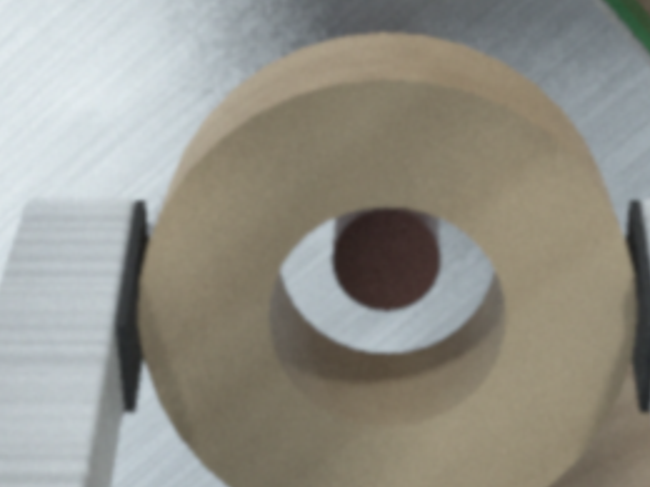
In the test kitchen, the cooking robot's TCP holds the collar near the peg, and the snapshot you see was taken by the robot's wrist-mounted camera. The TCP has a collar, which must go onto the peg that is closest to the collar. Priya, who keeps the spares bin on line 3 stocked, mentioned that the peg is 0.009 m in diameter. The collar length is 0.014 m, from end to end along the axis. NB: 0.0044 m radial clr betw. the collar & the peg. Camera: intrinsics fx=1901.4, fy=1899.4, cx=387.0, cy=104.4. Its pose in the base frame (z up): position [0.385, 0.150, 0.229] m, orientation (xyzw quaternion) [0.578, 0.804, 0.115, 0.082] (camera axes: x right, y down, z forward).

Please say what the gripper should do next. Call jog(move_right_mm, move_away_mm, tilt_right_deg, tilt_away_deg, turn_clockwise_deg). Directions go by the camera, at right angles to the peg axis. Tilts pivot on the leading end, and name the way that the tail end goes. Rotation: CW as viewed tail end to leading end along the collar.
jog(-0.1, 0.8, 0, 0, 0)
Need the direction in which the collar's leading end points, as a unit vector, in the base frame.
[0.00, 0.00, -1.00]
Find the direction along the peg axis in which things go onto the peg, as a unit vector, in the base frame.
[0.00, 0.00, -1.00]
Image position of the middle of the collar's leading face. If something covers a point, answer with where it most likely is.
(387, 252)
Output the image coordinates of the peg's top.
(386, 260)
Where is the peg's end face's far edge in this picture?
(386, 311)
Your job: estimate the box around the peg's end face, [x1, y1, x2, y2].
[331, 209, 441, 311]
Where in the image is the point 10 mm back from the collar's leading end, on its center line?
(387, 298)
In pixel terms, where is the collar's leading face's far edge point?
(387, 458)
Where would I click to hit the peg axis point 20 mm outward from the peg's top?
(386, 360)
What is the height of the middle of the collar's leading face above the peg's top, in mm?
0.2
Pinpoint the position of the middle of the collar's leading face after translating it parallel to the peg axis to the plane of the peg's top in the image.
(387, 251)
